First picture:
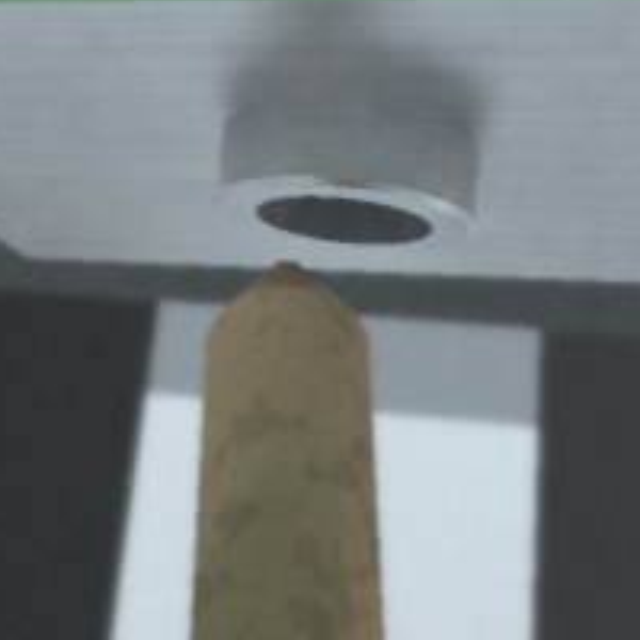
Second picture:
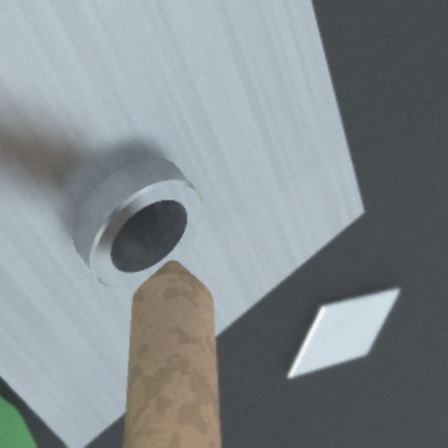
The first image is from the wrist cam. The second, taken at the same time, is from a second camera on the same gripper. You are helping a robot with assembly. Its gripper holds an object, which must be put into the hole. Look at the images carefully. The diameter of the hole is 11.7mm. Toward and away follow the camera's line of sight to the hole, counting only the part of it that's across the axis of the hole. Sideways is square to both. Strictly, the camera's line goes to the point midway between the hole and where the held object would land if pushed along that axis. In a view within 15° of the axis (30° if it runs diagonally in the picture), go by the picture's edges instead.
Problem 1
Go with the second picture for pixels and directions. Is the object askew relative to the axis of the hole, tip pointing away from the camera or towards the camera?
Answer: Away
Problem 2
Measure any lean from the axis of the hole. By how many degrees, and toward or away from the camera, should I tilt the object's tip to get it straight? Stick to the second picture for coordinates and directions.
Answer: 19 degrees, toward the camera.
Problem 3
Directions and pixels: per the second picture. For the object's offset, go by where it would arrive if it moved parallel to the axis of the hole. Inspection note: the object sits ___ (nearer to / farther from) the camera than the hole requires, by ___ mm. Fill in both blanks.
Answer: Farther from, 3.6 mm
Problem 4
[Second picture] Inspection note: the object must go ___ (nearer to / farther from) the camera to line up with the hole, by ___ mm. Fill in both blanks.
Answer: Nearer to, 3.6 mm
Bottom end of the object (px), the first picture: (287, 273)
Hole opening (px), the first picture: (343, 221)
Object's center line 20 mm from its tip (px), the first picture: (287, 552)
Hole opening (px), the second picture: (149, 236)
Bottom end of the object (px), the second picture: (172, 266)
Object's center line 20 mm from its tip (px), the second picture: (172, 406)
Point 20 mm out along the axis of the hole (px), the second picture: (241, 353)
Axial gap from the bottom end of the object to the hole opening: 3.4 mm
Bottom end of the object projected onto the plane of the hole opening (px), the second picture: (159, 249)
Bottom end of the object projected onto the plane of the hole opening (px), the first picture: (292, 220)
